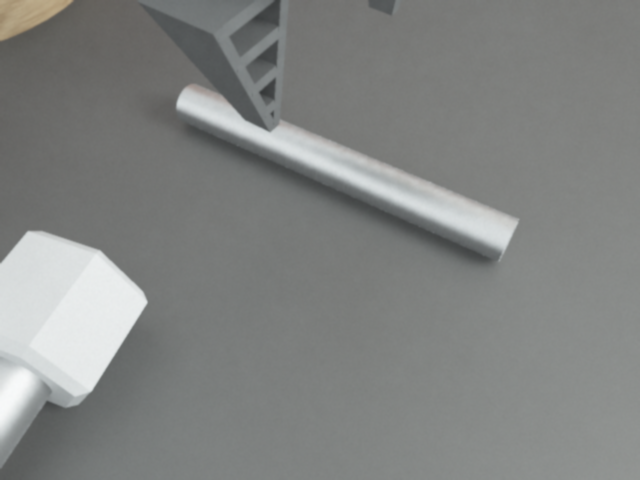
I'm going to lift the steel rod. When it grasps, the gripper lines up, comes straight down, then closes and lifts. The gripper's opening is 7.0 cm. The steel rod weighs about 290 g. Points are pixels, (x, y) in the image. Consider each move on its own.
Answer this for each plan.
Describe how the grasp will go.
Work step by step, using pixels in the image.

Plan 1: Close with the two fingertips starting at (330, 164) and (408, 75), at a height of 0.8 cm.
Way in: a finger hits the steel rod at (341, 153).
Answer: A finger hits the steel rod on the way in.

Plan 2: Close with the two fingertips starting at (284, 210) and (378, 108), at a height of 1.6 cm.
Way in: clear.
The fingers overlap it by 0.2 cm from their tips.
They meet a corner or a slope.
That's too steep for friction to hold.
Answer: It slips out of the fingers as they lift.

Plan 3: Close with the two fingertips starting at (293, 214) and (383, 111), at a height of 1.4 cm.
Way in: clear.
The fingers overlap it by 0.4 cm from their tips.
They meet a corner or a slope.
That's too steep for friction to hold.
Answer: It slips out of the fingers as they lift.

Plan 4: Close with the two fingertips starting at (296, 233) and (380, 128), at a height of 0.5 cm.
Way in: clear.
The fingers overlap it by 1.2 cm from their tips.
Width at the pads: 1.7 cm
Once gripped, the pads press on it head-on.
Weight: about 290 g
Center of mass: (334, 165), 0.5 cm horizontally from the middle of where it's gripped
The pads can hold that.
Answer: It's held firmly, and lifts cleanly.

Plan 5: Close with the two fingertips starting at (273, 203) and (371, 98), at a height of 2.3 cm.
Way in: clear.
Between the pads: nothing. They close 0.6 cm short of it.
Answer: The fingers miss it, and close on air.
